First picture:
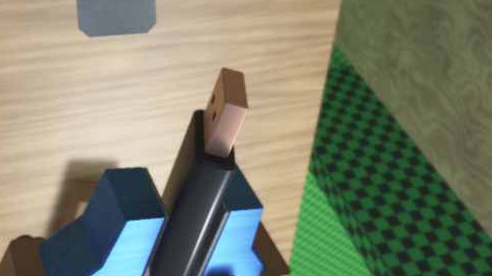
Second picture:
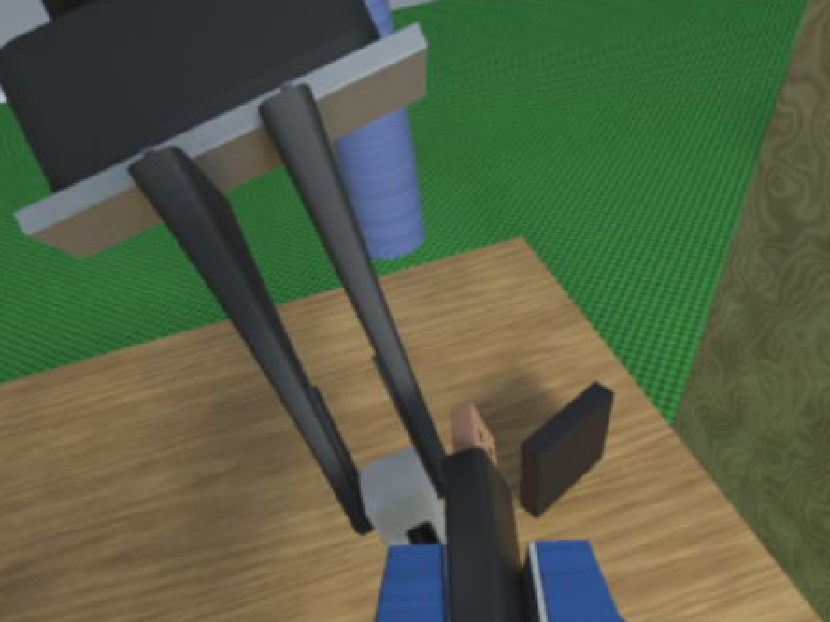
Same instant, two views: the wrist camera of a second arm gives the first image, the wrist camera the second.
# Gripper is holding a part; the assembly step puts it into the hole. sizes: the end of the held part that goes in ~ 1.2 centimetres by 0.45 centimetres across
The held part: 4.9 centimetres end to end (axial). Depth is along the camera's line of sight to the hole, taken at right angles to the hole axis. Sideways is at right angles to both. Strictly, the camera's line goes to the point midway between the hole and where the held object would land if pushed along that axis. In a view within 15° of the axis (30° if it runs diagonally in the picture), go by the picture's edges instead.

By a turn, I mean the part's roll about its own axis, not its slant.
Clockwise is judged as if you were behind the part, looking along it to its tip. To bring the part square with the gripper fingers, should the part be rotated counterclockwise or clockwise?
Clockwise
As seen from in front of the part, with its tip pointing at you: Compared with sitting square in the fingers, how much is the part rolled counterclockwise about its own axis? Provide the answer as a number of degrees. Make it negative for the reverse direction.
-23
